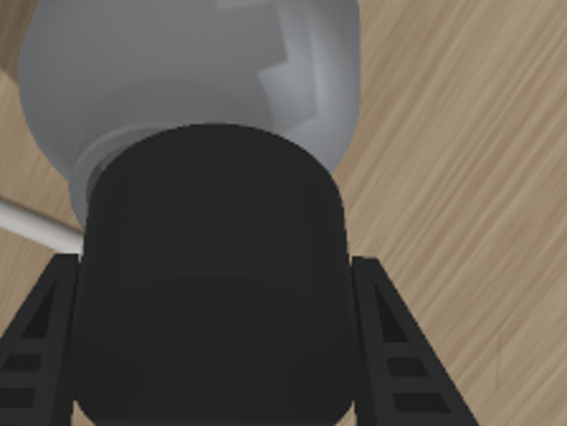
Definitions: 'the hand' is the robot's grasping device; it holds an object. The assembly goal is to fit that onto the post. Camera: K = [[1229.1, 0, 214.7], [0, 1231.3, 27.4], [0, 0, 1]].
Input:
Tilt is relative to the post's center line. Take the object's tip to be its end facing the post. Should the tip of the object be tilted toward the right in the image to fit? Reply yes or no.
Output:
yes
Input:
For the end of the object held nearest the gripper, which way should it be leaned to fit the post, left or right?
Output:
left
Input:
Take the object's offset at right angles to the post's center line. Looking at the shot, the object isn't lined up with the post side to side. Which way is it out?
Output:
Right
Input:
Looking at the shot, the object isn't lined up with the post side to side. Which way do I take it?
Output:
Left
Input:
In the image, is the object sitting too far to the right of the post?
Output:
Yes
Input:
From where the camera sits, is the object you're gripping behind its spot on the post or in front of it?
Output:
In front
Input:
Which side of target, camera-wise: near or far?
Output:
Near.
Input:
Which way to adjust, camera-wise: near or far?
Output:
Far.
